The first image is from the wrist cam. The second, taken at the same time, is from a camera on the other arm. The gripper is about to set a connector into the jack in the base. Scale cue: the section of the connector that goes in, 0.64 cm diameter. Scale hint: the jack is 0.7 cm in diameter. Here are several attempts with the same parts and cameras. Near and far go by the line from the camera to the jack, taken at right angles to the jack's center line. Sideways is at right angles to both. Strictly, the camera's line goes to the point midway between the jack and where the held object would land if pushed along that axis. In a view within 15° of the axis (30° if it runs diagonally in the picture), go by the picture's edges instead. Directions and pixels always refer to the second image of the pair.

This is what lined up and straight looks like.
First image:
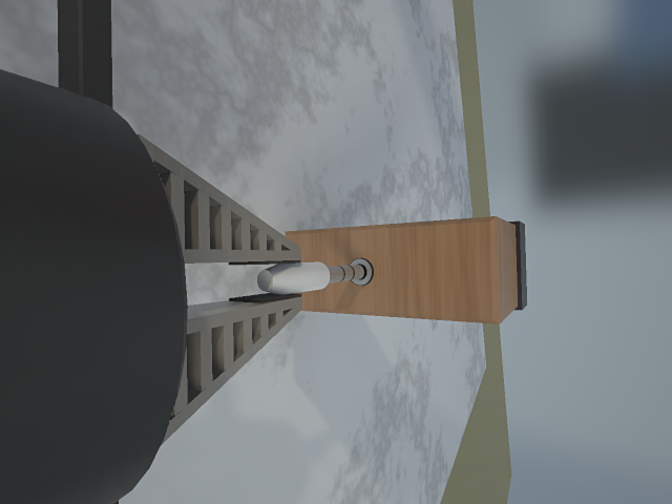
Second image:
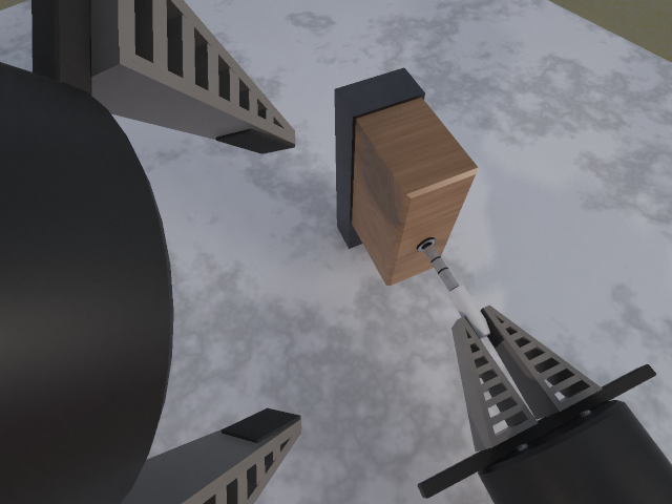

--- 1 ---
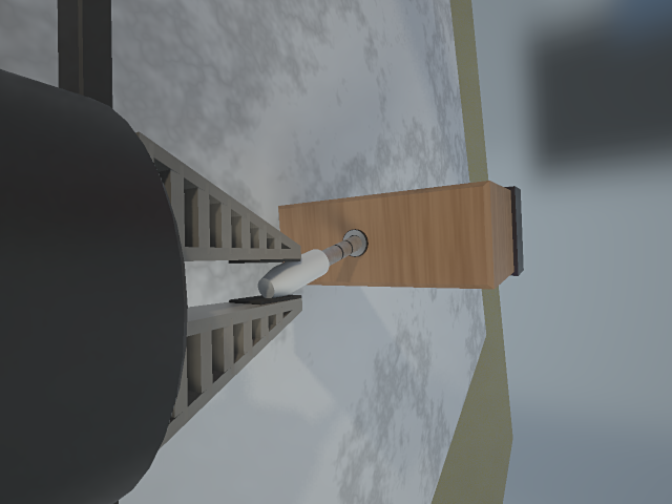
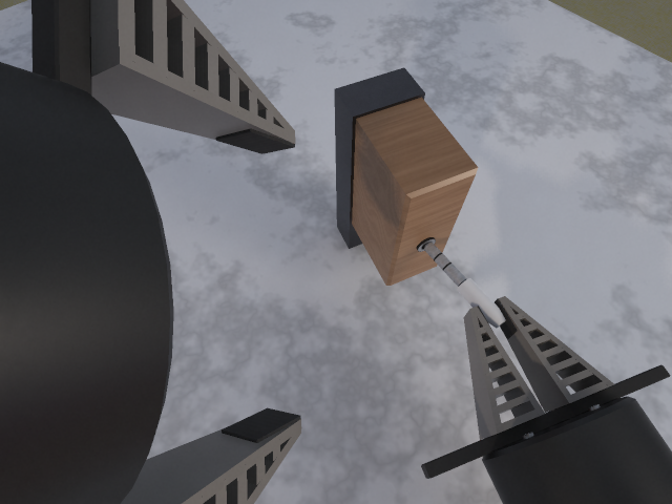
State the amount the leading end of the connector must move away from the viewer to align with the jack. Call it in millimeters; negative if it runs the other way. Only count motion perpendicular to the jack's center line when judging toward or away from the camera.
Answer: 1

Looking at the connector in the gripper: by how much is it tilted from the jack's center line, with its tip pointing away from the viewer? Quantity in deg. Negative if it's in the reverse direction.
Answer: -4.7

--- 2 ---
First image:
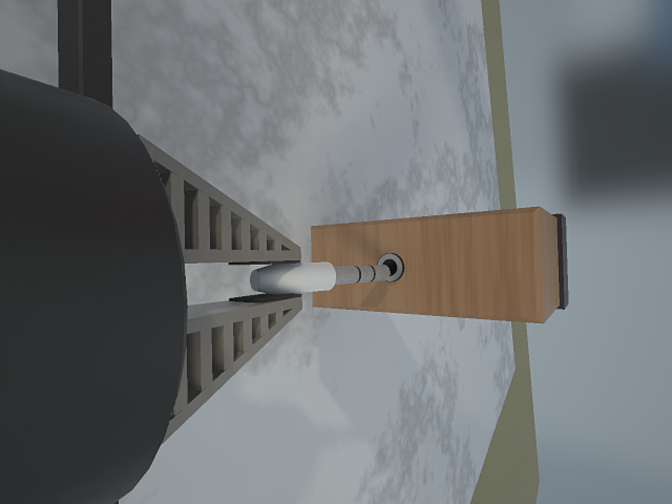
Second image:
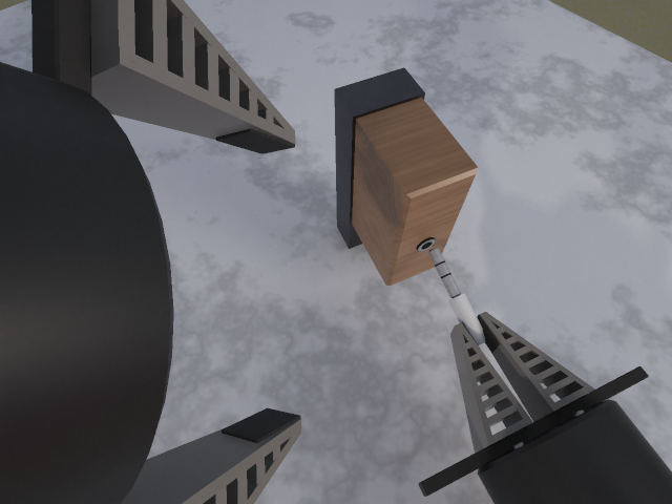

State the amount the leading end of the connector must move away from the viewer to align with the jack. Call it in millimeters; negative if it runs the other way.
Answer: -1

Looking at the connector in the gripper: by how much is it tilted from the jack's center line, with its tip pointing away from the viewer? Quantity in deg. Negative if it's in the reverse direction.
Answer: -13.4

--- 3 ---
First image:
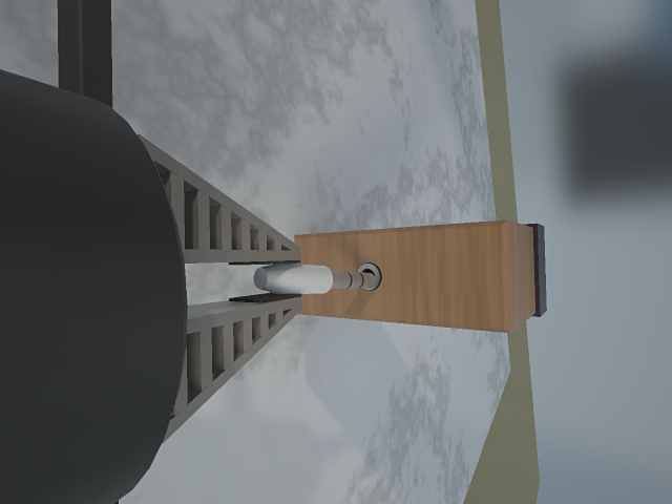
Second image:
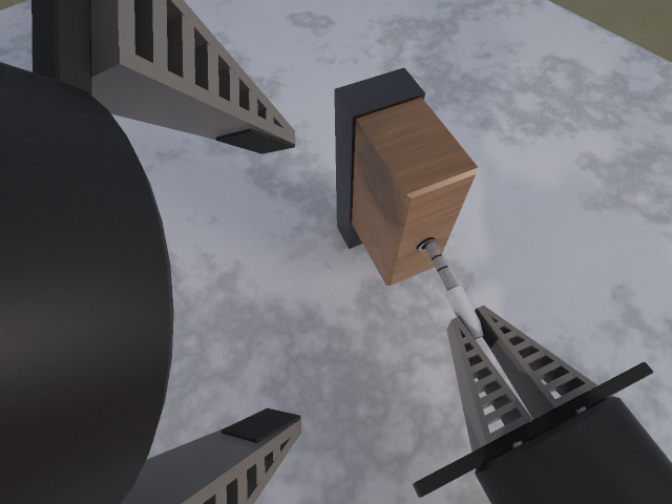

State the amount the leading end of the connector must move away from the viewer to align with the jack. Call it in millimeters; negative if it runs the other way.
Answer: 1

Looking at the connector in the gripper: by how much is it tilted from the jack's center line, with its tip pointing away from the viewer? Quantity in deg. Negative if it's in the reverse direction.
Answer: -1.9

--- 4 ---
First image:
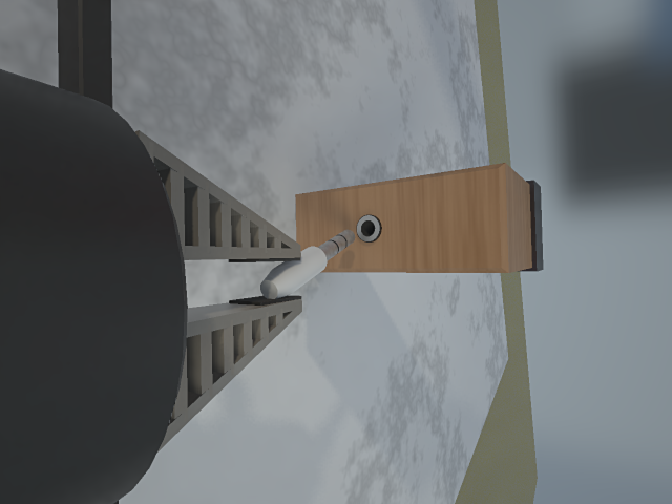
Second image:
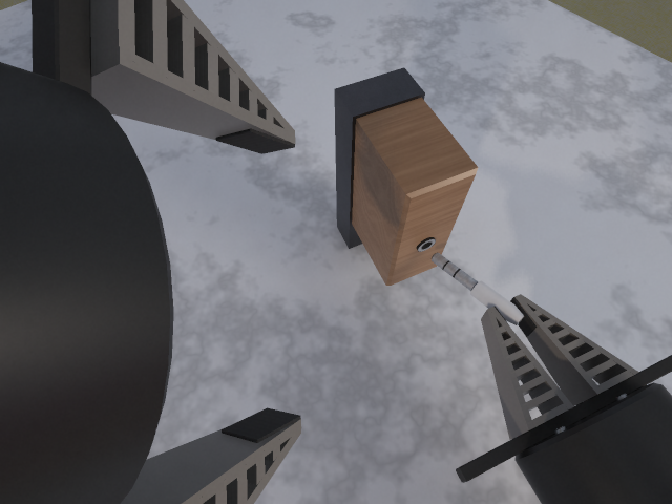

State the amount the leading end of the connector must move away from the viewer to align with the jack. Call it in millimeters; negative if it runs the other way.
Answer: -7
